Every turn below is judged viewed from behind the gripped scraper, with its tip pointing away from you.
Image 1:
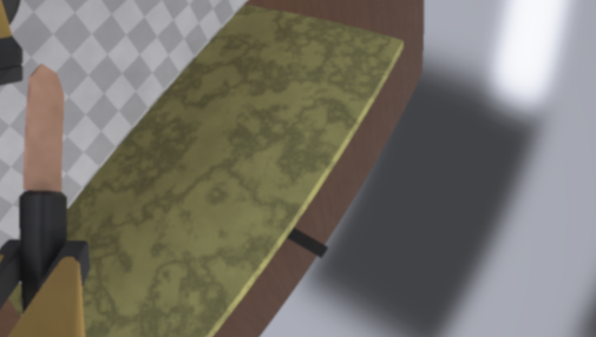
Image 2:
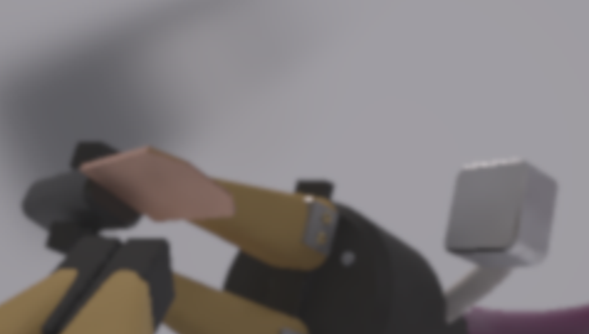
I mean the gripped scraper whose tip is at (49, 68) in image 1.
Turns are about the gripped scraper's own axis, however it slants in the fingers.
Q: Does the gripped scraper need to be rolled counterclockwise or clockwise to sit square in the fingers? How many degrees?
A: 13 degrees clockwise
